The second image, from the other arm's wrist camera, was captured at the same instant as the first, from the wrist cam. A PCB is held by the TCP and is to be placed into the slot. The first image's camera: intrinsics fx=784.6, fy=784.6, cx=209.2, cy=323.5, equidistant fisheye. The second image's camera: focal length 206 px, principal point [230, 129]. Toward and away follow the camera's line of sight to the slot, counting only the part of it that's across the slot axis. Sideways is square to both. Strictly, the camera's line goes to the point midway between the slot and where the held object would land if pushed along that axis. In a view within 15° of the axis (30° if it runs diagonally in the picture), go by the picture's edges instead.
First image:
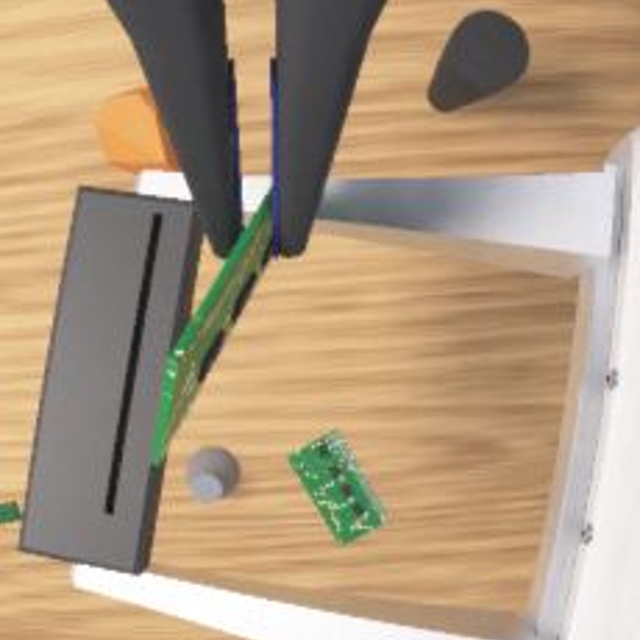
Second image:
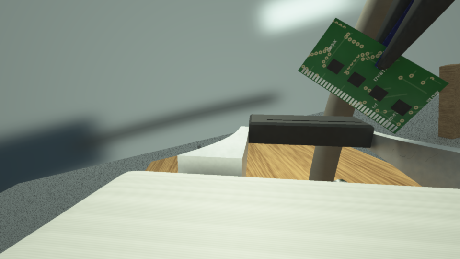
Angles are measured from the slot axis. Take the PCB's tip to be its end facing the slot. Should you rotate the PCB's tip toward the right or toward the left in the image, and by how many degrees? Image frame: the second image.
Toward the right, 31°
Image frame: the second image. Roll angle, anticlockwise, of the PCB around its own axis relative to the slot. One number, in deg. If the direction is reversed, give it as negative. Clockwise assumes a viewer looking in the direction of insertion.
-16
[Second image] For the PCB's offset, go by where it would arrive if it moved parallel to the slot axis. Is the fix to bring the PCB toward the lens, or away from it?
Away from the lens, 16.2 mm.
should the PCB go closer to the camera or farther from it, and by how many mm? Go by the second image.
farther from the camera, 16.2 mm
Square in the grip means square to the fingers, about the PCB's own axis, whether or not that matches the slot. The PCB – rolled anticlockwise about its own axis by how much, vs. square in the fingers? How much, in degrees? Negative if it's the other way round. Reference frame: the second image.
-24
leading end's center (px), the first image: [231, 324]
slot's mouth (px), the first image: [132, 363]
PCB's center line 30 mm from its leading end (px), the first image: [260, 221]
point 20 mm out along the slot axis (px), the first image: [115, 360]
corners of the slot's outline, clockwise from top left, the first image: [153, 215], [163, 216], [113, 512], [104, 510]
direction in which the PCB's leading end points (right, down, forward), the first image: [-0.13, 0.55, 0.82]
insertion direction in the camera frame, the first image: [0.07, 0.08, 0.99]
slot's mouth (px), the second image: [313, 120]
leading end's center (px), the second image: [343, 100]
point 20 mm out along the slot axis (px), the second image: [316, 93]
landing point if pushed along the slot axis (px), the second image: [339, 129]
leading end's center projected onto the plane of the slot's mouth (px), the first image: [235, 330]
